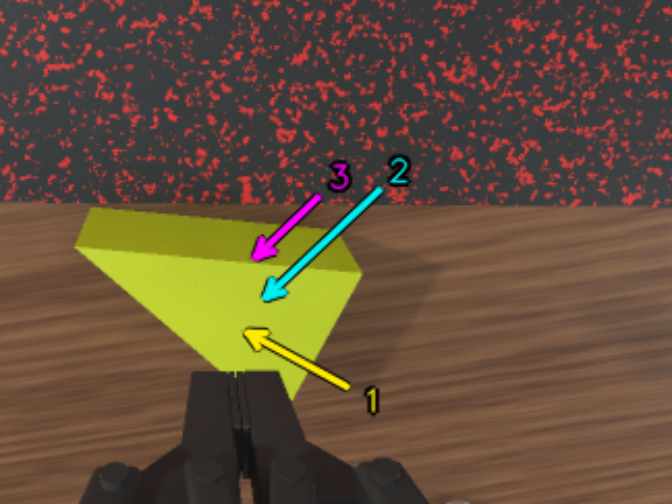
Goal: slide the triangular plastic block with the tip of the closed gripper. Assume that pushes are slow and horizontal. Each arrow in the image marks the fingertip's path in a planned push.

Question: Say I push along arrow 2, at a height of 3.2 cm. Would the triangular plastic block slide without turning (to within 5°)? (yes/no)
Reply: no
